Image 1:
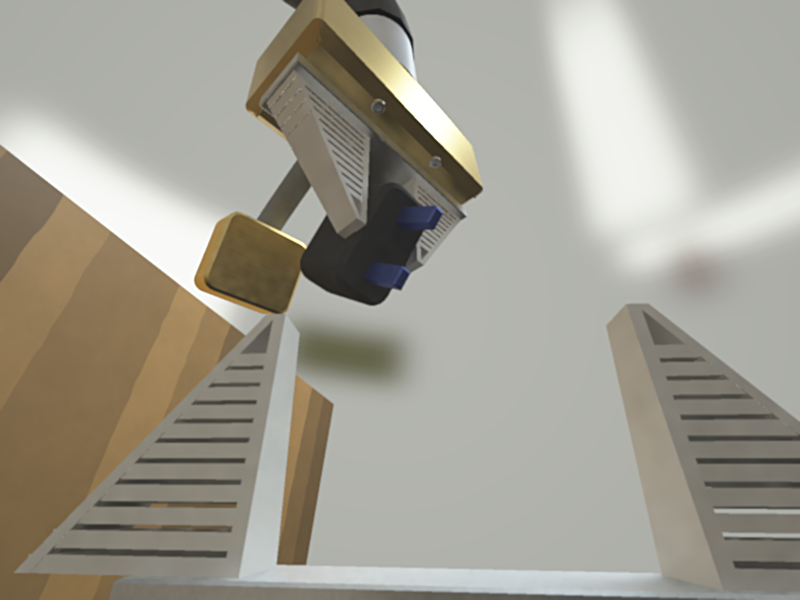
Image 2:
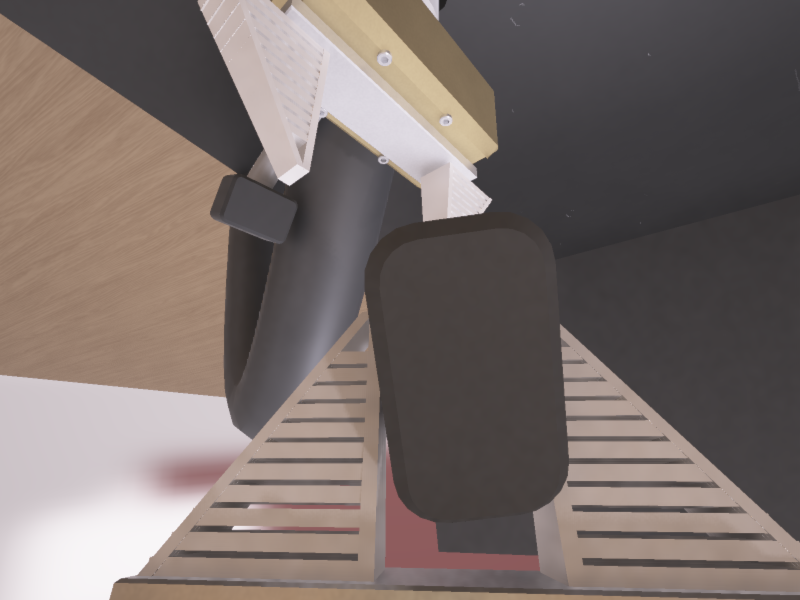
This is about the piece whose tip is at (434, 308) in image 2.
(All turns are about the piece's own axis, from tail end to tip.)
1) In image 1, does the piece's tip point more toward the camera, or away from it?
toward

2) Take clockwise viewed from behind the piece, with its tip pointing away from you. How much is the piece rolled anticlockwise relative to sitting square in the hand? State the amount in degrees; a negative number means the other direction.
+5
